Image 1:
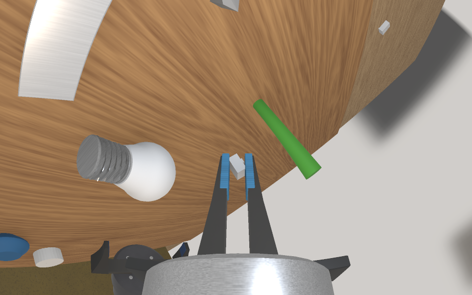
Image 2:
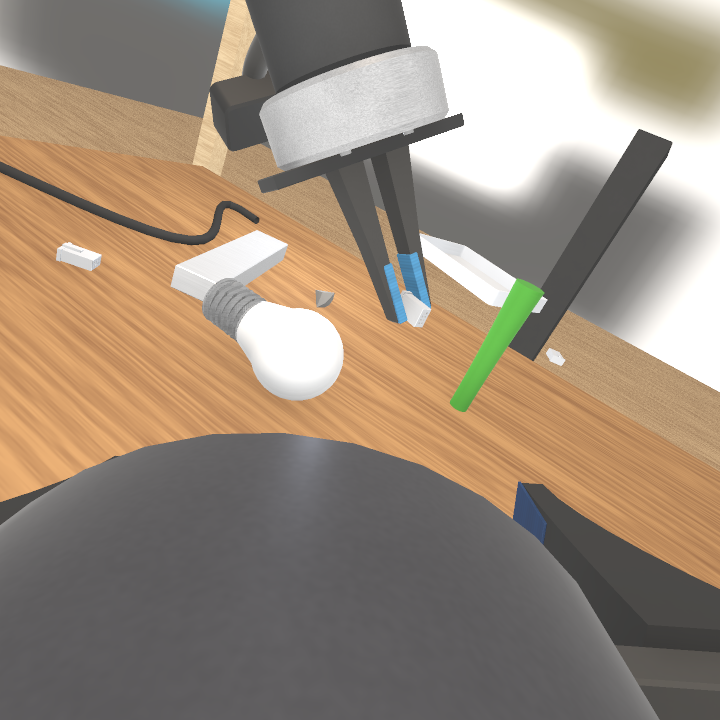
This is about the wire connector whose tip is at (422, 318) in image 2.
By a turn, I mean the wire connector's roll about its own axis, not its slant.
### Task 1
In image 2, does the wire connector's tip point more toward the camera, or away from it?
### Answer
Toward
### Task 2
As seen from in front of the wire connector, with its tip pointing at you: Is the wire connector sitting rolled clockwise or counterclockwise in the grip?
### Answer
Clockwise
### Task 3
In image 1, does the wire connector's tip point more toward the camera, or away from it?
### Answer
Away
